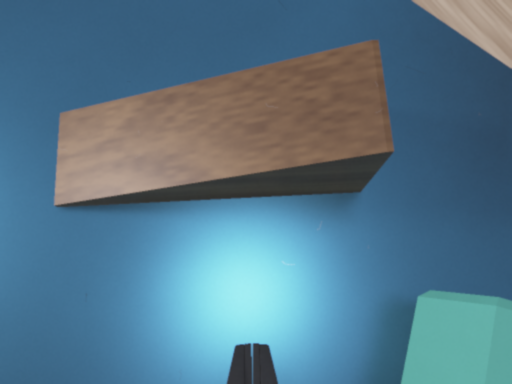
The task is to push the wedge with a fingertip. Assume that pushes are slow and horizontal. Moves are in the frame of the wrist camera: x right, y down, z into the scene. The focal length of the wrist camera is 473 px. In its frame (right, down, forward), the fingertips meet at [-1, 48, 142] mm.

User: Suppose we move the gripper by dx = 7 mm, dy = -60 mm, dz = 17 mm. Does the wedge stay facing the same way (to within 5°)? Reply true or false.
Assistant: false

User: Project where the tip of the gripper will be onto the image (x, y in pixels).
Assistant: [274, 155]

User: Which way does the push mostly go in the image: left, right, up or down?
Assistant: up

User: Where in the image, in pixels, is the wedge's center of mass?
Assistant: [251, 136]

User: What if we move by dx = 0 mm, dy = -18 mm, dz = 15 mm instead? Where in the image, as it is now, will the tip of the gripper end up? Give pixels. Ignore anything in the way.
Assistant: [252, 281]

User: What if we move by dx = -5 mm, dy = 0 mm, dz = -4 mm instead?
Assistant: [236, 356]
